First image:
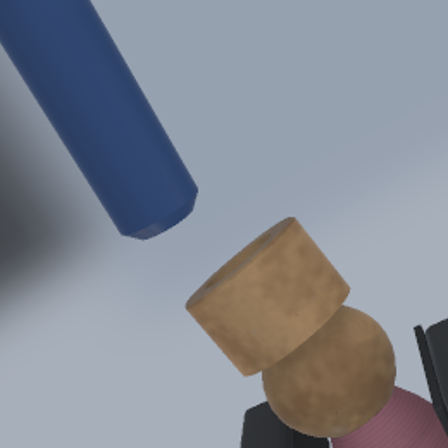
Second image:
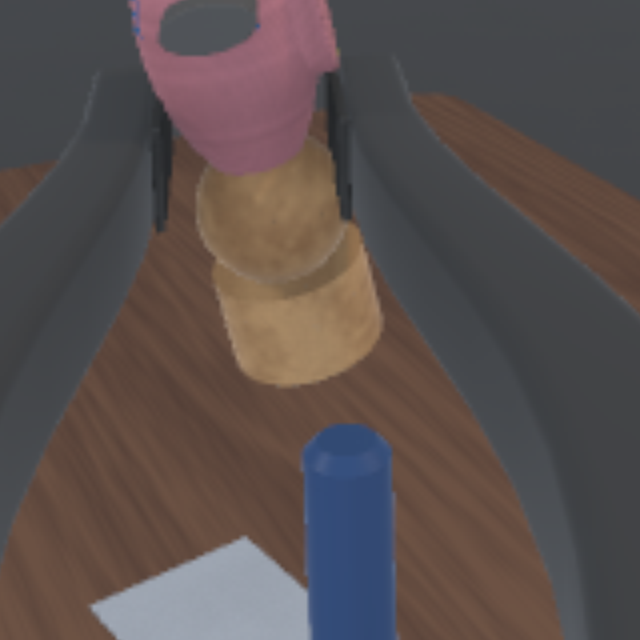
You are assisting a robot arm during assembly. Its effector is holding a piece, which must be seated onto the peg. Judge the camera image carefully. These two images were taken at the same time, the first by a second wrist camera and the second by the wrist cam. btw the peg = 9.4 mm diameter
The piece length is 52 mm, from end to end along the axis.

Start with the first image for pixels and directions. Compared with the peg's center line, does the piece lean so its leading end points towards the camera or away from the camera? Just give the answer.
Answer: away

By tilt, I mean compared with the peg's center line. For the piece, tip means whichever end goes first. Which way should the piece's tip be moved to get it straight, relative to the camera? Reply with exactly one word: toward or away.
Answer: toward

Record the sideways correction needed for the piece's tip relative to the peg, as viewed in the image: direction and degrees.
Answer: Right, 9°

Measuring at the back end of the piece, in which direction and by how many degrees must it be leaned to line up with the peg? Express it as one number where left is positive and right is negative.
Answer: +9°

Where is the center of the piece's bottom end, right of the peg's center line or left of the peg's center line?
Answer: right

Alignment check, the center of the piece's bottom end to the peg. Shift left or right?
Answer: left

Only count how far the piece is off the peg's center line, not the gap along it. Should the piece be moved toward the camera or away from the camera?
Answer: toward the camera

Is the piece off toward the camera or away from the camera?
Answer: away from the camera
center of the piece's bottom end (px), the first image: [238, 260]
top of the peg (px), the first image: [166, 223]
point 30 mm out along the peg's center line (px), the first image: [298, 442]
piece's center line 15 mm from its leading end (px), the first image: [319, 359]
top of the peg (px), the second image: [346, 439]
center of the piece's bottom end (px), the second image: [309, 338]
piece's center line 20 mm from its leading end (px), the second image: [265, 176]
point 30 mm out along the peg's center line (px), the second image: [337, 167]
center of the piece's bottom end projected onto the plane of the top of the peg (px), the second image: [312, 412]
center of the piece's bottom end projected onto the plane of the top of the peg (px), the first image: [199, 194]
